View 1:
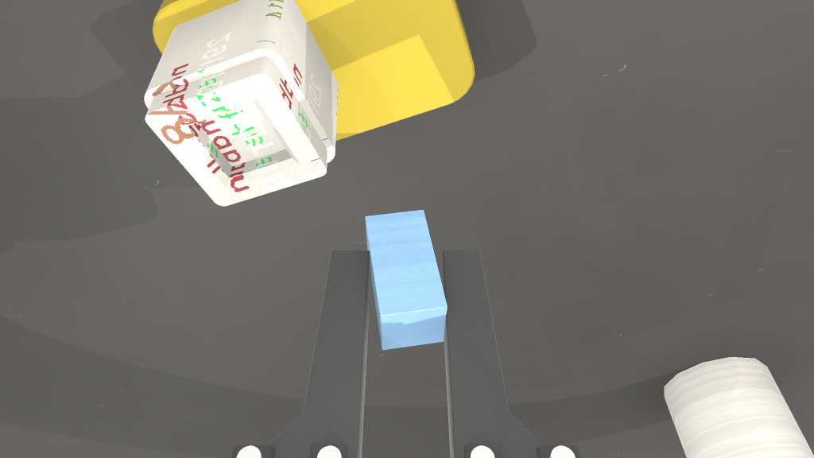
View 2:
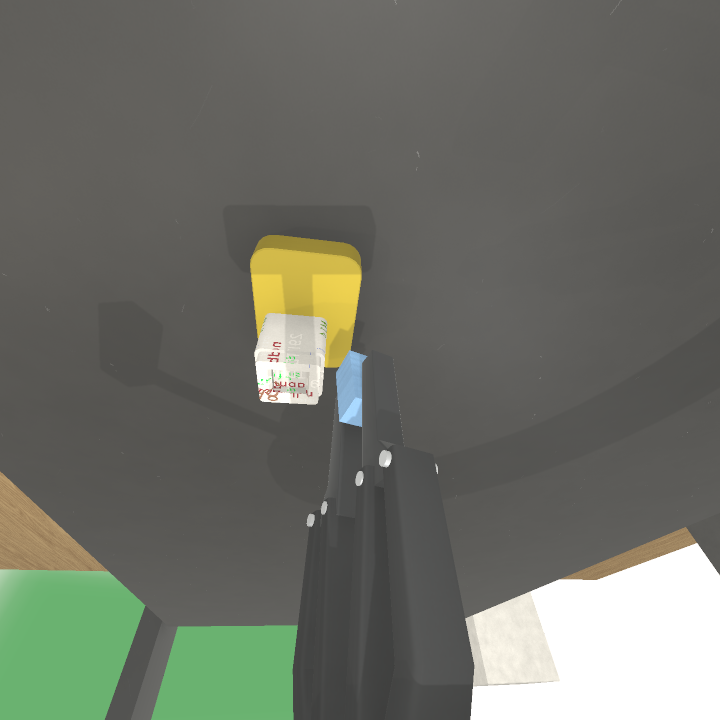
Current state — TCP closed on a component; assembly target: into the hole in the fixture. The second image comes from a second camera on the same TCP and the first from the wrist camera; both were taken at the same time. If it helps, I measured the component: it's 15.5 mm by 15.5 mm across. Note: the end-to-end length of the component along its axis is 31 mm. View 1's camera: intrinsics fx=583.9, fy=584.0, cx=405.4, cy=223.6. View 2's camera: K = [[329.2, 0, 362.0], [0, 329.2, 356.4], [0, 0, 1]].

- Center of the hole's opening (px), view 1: [240, 146]
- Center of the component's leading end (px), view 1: [394, 231]
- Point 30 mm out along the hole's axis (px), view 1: [220, 234]
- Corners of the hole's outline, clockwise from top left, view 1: [186, 130], [254, 106], [291, 162], [228, 182]
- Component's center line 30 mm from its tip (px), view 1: [413, 326]
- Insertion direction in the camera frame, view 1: [-0.05, -0.73, 0.68]
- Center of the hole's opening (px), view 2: [288, 384]
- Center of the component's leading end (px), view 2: [356, 366]
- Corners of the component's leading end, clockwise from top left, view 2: [349, 349], [378, 359], [363, 381], [335, 372]
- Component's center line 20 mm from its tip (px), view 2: [361, 395]
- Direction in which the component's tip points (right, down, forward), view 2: [-0.11, -0.63, 0.77]
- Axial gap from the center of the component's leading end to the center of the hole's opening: 10 mm
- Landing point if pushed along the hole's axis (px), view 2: [356, 352]
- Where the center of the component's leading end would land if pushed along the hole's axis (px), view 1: [393, 205]
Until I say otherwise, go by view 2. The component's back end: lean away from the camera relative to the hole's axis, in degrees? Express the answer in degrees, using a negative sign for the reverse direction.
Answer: -5
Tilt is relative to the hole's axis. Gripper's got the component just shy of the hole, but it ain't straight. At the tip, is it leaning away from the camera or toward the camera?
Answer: Away
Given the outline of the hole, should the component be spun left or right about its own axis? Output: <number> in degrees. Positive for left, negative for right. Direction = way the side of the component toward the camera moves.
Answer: 20
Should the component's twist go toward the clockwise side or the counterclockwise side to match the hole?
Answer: counterclockwise
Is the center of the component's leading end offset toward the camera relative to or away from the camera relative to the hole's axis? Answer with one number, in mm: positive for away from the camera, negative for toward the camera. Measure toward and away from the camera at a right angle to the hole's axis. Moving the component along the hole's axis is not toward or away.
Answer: -28
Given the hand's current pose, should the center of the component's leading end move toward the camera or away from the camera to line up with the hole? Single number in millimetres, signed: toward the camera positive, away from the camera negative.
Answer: -28
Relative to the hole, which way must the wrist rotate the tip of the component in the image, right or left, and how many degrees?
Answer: Right, 4 degrees
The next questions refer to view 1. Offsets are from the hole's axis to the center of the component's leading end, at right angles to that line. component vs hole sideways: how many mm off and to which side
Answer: 41 mm, right
